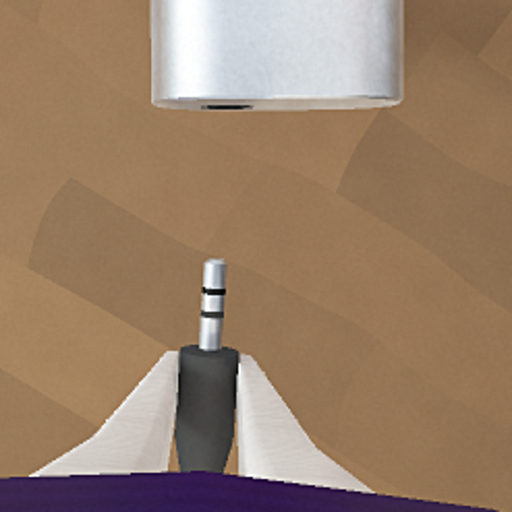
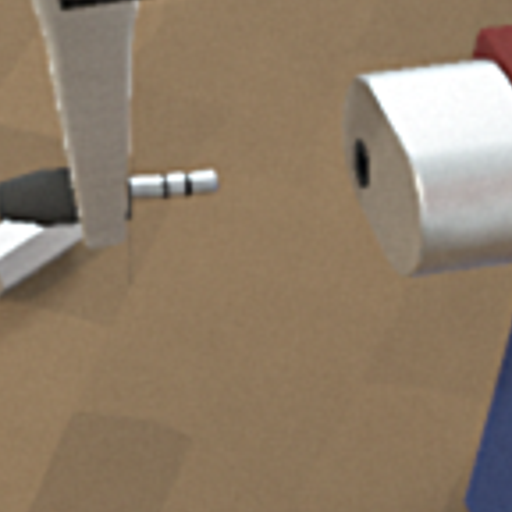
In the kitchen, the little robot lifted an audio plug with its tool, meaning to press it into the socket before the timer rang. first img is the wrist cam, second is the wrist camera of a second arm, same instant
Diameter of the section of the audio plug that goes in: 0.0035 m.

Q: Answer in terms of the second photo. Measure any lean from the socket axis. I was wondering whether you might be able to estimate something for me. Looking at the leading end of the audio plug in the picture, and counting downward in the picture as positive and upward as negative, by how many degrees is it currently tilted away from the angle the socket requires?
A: +2°
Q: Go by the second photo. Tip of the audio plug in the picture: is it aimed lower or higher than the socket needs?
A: lower
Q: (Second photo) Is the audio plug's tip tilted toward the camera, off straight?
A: Yes.
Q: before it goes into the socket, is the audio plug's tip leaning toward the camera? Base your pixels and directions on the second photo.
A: yes
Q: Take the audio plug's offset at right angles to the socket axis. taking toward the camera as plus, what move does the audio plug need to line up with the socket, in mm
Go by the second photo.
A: +2 mm
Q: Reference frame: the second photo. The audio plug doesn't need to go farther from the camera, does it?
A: No, it doesn't.
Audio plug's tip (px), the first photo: (216, 259)
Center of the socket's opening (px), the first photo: (227, 107)
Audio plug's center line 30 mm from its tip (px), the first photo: (202, 454)
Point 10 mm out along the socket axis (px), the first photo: (227, 174)
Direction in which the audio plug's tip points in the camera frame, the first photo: [0.07, -1.00, -0.06]
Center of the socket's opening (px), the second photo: (361, 164)
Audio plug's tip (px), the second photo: (216, 182)
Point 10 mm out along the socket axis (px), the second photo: (299, 172)
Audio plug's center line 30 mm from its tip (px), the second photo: (25, 200)
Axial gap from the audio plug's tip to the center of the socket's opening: 2.3 cm
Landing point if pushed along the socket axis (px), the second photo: (356, 164)
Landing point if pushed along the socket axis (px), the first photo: (214, 108)
